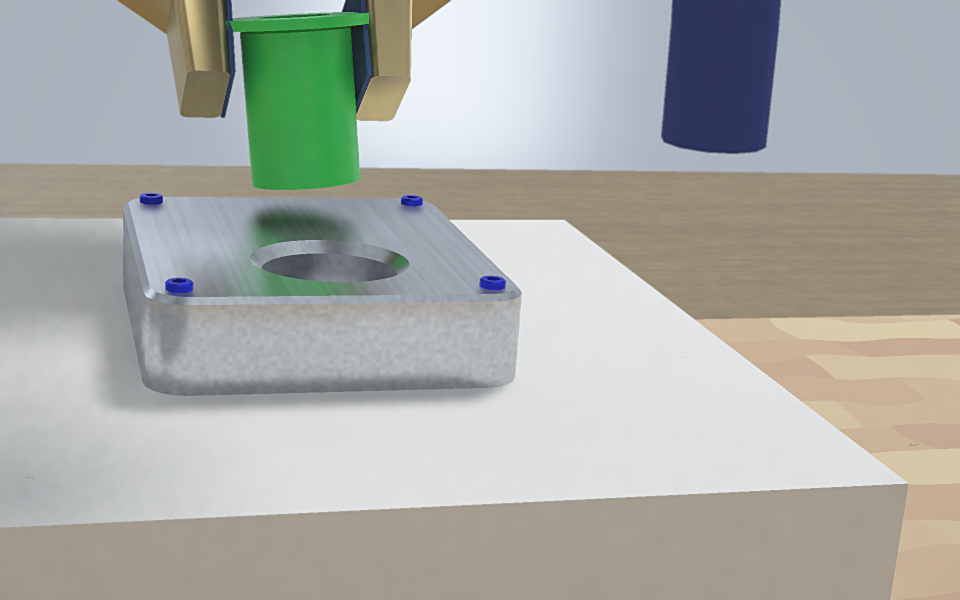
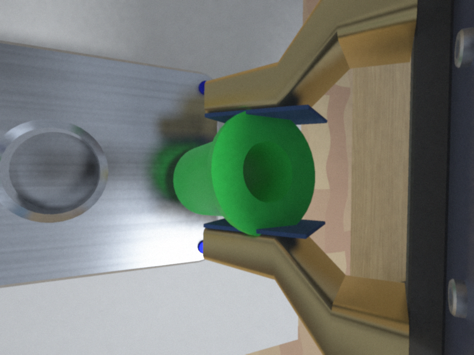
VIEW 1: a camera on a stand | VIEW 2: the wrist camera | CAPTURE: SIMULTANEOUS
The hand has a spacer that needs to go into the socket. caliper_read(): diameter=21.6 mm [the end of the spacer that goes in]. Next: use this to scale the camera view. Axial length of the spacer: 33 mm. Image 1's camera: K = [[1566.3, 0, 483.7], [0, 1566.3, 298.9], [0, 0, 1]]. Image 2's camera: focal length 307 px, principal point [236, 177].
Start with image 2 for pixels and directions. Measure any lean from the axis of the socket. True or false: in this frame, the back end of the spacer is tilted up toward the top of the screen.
True
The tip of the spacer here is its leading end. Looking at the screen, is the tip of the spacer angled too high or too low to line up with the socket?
Too low
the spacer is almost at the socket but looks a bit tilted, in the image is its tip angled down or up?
its tip is angled down.
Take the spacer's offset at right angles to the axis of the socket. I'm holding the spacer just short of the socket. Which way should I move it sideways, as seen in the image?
Left.
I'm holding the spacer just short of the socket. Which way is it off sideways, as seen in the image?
Right.
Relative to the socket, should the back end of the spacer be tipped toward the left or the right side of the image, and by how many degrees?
Toward the left side, 6 degrees
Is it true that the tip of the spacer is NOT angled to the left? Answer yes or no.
no
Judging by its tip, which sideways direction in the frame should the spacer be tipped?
Right
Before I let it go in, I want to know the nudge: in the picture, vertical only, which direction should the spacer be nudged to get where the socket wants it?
Up
